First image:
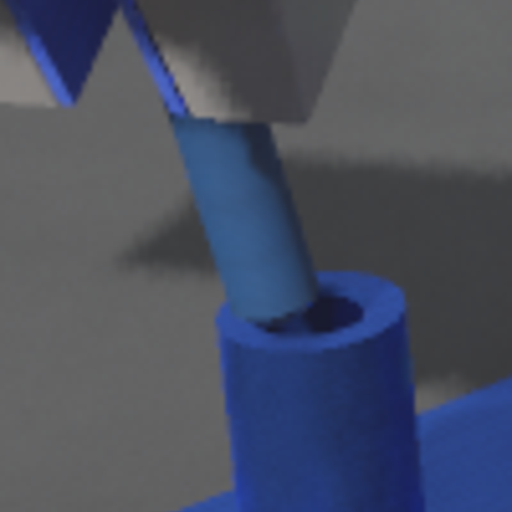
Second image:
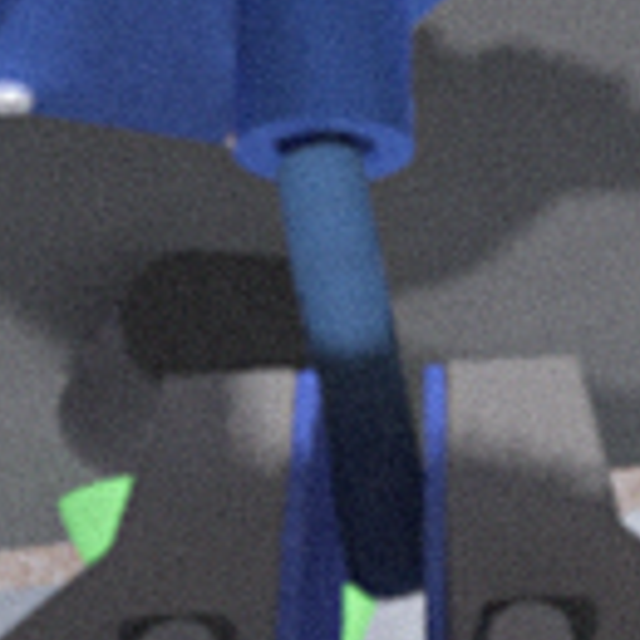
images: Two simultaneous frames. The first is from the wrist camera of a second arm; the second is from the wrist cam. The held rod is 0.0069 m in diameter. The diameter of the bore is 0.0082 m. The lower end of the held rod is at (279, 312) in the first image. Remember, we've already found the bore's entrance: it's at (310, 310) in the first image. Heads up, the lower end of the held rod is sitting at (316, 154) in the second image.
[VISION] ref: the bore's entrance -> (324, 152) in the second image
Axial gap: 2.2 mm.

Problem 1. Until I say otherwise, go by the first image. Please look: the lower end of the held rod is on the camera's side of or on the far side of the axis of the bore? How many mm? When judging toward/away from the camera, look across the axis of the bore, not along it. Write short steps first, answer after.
The first image: leading end at (279, 312), bore at (310, 310)
The second image: leading end at (316, 154), bore at (324, 152)
Let g be the gap along the axis, d the offset away from the first image's camera, and s the offset to the right in the first image
s ≈ -2.3 mm
In the first image it looks 0.1 mm out along the axis: 0.91 g + 0.41 d = 0.1
In the second image it looks -0.6 mm across the axis (right is positive): 0.55 d - 0.84 s = -0.6
Solving: g = 2.2 mm, d = -4.6 mm
Answer: Camera's side, 4.6 mm
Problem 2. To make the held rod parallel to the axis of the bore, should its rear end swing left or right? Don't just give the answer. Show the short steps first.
Leading end at (279, 312)
10 mm back along its center line: (242, 194)
If it were straight, that would be at (266, 189)
The difference has a component of 24.6 px left
At about 13.53 px/mm, that's 24.6 / 13.53 = 1.8 mm
Its rear end leans asin(1.8 / 10) = 10° that way, so its leading end points right
Answer: Right
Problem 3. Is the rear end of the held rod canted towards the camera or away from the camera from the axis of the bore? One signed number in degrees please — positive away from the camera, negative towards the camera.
0
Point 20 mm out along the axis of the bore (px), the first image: (285, 66)
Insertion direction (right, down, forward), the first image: [0.07, 0.93, 0.35]
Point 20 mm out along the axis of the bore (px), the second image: (328, 391)
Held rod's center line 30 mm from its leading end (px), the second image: (386, 520)
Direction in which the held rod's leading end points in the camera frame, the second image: [-0.20, -0.91, 0.36]
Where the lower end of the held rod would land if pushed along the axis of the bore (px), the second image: (316, 127)
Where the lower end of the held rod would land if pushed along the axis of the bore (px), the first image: (282, 338)
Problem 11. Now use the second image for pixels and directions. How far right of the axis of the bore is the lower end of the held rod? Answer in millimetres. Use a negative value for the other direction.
-0.6
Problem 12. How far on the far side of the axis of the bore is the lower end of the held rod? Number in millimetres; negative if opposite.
-5.2
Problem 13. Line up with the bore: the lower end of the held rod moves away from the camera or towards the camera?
Away
